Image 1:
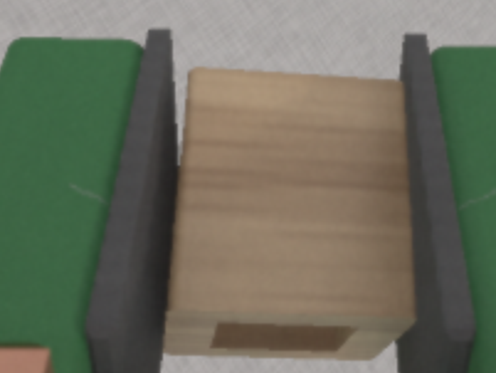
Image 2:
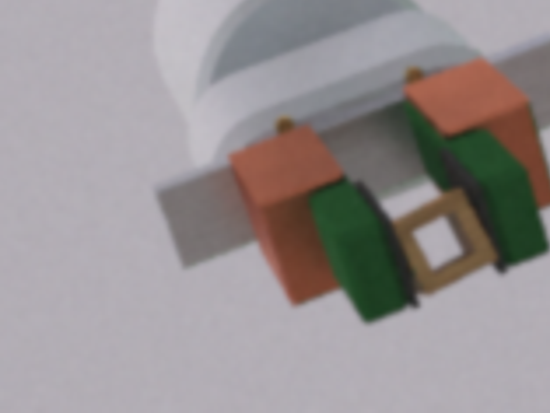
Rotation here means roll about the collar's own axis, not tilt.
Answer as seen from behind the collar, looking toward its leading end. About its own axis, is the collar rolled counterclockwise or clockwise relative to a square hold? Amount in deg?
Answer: Clockwise, 6°
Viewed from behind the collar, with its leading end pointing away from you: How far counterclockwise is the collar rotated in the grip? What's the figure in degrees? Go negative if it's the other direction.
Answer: -6
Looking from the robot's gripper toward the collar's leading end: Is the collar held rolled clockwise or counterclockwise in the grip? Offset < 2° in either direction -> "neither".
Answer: Clockwise
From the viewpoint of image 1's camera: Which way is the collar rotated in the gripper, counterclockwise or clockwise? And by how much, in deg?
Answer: Clockwise, 6°
